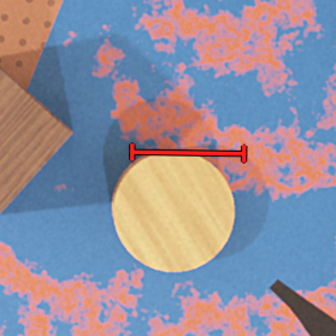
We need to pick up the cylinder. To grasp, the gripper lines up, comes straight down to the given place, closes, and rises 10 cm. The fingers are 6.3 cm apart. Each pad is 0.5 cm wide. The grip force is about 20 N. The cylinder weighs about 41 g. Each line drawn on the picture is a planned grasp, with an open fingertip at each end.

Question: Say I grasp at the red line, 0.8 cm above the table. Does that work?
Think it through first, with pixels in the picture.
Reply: Open fingertips: [132, 152] and [244, 153]
Way in: clear.
The fingers overlap it by 1.3 cm from their tips.
They only catch its edge, so the first finger pushes it aside.
Answer: No
